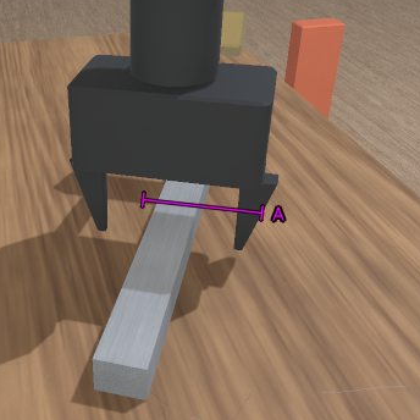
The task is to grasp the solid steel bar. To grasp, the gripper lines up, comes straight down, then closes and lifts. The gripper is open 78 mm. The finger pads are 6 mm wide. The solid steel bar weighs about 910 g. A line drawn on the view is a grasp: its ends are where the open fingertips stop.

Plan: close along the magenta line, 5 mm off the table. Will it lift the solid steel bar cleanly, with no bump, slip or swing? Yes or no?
No
